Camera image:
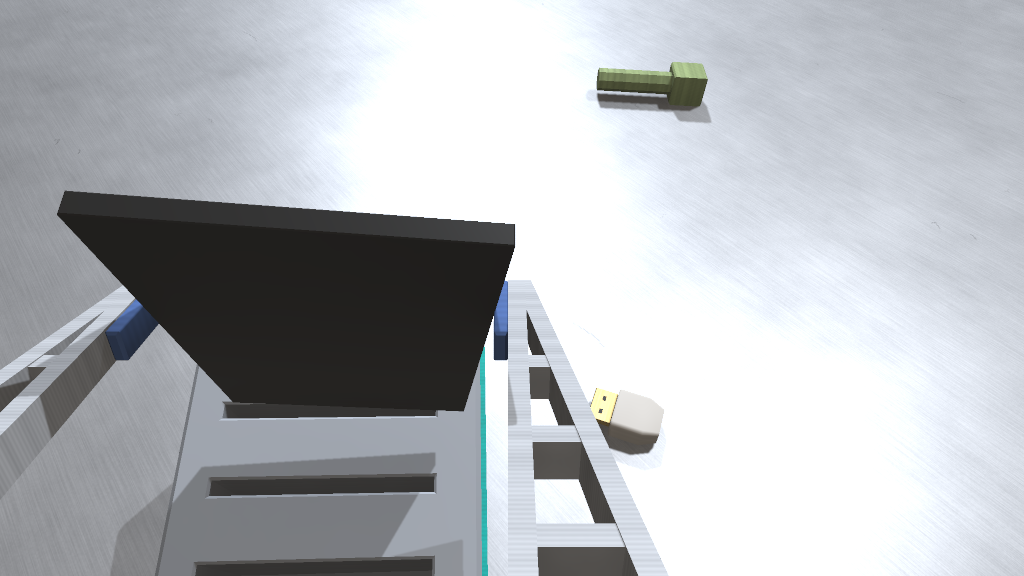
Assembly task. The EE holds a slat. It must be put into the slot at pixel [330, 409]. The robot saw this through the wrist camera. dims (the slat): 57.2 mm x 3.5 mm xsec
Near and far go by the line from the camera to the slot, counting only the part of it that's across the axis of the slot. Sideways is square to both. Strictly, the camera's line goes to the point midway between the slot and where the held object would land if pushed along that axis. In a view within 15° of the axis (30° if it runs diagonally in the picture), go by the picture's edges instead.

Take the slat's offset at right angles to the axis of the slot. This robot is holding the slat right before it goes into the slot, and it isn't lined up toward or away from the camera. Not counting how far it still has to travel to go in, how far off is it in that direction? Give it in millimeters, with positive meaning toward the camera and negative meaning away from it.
+6 mm
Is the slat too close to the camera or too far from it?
Too close
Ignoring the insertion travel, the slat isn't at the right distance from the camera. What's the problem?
It's too close to the camera.
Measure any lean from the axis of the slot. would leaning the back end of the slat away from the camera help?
yes
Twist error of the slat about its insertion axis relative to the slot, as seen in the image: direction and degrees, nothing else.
clockwise 2°
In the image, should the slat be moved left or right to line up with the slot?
Left
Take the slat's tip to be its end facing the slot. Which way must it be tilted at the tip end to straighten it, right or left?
right
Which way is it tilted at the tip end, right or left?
left
